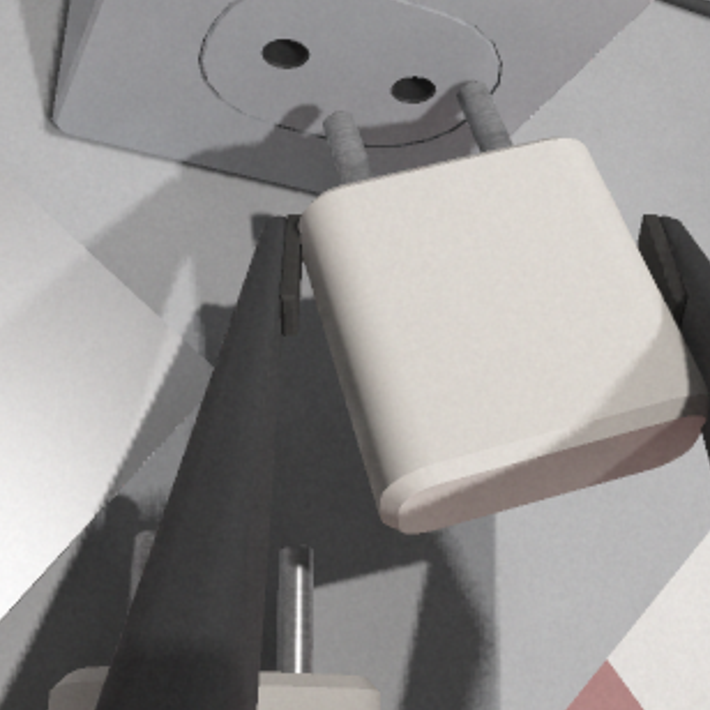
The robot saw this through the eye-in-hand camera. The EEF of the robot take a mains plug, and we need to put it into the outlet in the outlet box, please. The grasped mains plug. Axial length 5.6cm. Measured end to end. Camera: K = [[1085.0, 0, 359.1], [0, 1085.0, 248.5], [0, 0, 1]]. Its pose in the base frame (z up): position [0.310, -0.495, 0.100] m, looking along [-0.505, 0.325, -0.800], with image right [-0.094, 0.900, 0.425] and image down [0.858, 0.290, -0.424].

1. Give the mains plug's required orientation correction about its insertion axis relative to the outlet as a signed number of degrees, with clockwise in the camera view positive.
25°

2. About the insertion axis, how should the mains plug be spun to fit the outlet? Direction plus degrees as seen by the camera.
CW 25°

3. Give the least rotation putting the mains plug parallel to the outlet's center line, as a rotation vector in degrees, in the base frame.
[-1, 12, -12]

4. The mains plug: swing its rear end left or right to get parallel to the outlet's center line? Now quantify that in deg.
16 degrees left

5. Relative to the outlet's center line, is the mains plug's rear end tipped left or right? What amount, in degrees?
16 degrees right

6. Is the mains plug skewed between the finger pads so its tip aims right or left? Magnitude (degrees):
16 degrees left

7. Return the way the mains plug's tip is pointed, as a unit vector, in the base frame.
[-0.93, -0.30, -0.20]

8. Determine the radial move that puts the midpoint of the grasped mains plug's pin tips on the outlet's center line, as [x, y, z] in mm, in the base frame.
[0.8, -7.8, -0.4]

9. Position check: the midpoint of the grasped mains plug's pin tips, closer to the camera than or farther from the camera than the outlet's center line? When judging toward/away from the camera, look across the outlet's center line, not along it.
farther

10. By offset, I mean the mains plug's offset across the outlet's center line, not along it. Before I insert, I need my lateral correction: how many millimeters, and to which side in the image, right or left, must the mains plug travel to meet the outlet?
7.2 mm, left

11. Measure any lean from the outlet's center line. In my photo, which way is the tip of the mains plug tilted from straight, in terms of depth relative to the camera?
Away from the camera

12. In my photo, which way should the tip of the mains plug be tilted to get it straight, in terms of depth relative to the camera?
Toward the camera

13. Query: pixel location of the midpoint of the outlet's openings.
[351, 72]

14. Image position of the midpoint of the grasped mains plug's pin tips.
[404, 104]

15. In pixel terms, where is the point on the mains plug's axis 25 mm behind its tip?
[463, 251]

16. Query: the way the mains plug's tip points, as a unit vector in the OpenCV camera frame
[-0.27, -0.80, 0.53]

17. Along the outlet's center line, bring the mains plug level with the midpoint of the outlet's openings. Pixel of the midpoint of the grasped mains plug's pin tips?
[404, 85]

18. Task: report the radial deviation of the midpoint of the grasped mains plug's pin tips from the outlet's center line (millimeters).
7.9
